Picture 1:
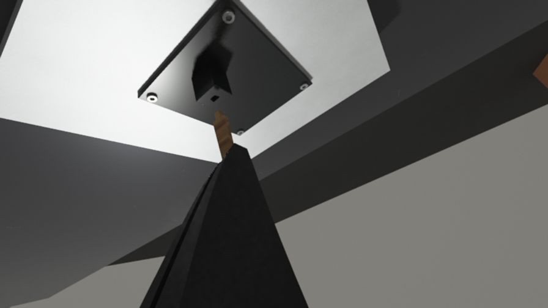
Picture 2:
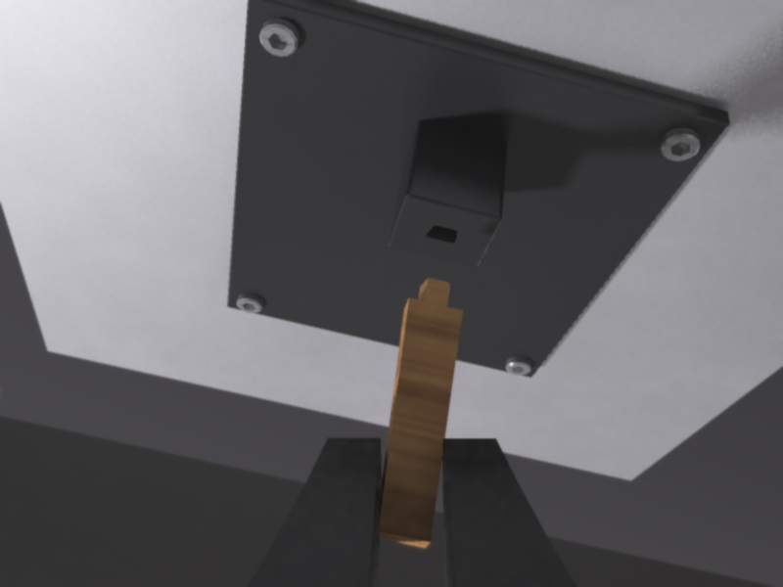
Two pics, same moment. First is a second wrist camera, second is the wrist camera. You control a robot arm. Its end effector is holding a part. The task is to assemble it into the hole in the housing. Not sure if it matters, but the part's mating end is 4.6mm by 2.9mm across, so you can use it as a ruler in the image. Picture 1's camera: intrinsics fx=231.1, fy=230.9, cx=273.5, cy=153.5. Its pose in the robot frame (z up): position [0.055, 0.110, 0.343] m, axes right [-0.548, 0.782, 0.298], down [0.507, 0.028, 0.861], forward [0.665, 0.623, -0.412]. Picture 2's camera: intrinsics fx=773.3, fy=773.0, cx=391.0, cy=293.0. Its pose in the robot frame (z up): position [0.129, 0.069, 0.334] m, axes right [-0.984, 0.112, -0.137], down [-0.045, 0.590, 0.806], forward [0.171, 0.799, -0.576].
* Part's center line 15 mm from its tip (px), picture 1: [224, 136]
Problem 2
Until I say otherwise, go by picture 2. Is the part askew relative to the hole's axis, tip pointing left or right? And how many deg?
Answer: 0°
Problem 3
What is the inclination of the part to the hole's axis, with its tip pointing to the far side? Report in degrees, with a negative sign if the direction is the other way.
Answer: 0
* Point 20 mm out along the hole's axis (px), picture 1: [222, 127]
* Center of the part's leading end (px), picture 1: [218, 112]
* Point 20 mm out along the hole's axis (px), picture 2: [429, 338]
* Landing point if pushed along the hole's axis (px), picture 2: [443, 234]
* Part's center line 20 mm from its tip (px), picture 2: [421, 400]
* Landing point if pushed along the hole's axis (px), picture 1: [214, 98]
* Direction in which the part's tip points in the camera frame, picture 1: [-0.29, -0.86, 0.41]
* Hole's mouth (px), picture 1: [214, 98]
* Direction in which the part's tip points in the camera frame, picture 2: [0.14, -0.80, 0.58]
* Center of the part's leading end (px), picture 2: [436, 285]
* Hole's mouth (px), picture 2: [443, 234]
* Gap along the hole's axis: 10.2 mm
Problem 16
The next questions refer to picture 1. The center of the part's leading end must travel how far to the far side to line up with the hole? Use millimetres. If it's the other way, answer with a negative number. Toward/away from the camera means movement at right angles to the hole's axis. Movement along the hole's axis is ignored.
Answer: 0.0
